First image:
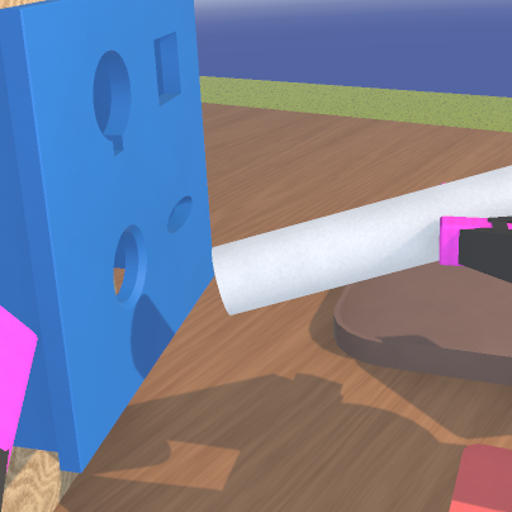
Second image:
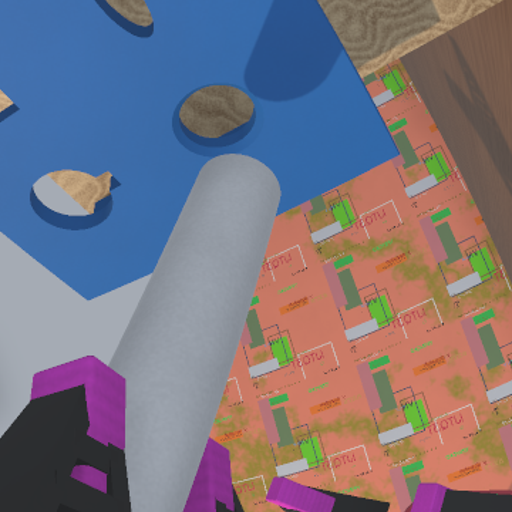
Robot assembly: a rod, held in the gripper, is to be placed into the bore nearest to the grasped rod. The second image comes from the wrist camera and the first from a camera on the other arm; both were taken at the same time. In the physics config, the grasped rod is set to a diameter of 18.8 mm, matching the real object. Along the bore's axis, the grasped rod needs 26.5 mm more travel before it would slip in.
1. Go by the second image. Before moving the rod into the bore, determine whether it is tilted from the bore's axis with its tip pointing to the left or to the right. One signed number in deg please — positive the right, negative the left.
18
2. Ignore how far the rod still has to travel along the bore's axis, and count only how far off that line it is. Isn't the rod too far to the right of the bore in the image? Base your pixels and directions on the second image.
Yes
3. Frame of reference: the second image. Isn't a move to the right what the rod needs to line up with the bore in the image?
No
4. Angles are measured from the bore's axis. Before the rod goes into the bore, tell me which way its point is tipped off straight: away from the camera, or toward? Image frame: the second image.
Away
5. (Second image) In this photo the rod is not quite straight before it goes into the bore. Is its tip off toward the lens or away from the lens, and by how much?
Away from the lens, 8°
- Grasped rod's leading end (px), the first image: (222, 280)
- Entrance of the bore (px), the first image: (130, 266)
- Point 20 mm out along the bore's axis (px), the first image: (198, 271)
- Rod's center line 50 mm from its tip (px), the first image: (402, 232)
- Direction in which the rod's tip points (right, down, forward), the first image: [-0.96, 0.28, 0.11]
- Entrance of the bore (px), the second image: (218, 121)
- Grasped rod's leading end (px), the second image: (238, 189)
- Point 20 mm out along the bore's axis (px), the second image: (225, 174)
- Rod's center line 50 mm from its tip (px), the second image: (168, 373)
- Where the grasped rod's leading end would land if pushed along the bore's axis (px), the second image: (226, 117)
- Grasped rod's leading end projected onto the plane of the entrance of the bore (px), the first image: (131, 275)
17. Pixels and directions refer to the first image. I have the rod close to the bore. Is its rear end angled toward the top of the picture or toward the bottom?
Top
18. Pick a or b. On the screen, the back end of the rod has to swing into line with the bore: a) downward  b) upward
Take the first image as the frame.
a
